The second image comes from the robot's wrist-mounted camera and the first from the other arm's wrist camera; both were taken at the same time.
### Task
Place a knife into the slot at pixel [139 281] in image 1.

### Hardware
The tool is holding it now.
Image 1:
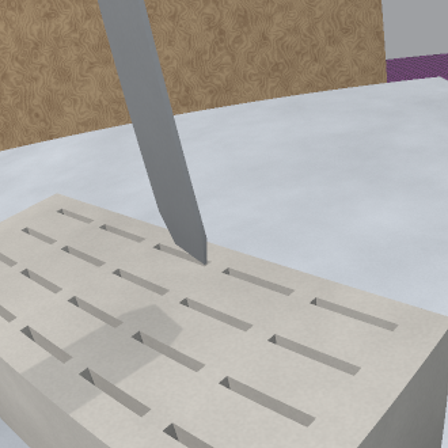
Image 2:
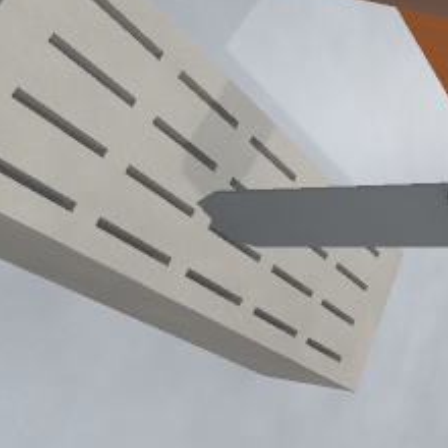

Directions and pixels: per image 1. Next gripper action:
Swing the knife's rear end 4 degrees to the right and 3 degrees further from the camera, pivoting on its tip. Roll it 14 degrees anticlockwise, as seen from its rear end. Move the knife 14 mm to the left and 14 mm further from the camera. Then guide it straight in.
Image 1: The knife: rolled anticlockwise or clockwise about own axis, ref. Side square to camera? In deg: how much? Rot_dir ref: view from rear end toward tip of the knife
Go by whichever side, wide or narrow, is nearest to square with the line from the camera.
Anticlockwise, 22 degrees
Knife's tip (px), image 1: [190, 253]
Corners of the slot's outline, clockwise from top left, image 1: [111, 272], [118, 268], [170, 290], [162, 295]
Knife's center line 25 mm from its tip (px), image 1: [161, 154]
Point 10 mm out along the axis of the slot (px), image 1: [130, 247]
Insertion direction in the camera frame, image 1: [0.12, 0.87, 0.47]
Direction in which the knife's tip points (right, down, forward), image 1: [0.18, 0.84, 0.52]
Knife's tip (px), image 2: [214, 221]
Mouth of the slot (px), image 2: [236, 242]
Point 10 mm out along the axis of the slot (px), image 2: [261, 245]
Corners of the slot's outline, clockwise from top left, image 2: [211, 220], [261, 255], [258, 263], [207, 228]
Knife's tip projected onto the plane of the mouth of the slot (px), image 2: [180, 218]
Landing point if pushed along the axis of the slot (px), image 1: [199, 296]
